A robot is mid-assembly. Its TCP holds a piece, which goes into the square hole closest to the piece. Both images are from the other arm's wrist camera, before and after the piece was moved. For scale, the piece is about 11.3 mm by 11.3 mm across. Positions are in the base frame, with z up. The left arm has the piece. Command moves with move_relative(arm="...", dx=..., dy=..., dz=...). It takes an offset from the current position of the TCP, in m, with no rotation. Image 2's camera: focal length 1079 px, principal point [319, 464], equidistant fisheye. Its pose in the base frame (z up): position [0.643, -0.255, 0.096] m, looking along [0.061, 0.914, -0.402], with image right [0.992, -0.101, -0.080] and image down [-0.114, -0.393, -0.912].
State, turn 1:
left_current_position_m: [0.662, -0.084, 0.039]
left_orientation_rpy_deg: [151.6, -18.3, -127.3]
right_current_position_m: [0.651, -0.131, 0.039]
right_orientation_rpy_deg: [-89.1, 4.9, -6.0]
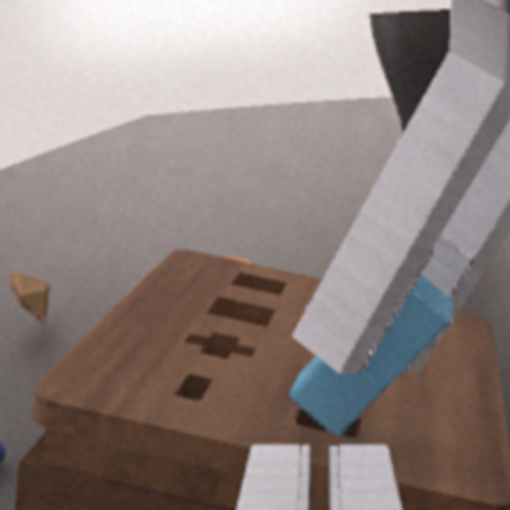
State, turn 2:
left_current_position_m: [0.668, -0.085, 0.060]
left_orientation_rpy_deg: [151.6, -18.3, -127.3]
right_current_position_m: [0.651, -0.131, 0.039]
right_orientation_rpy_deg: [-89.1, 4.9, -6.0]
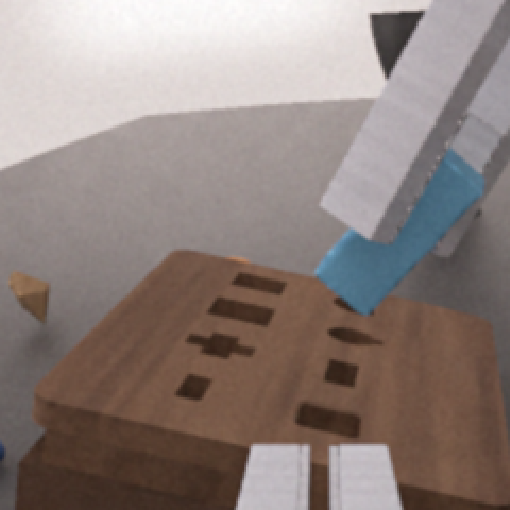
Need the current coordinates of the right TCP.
[0.651, -0.131, 0.039]
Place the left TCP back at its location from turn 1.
move_relative(arm="left", dx=-0.006, dy=0.001, dz=-0.021)
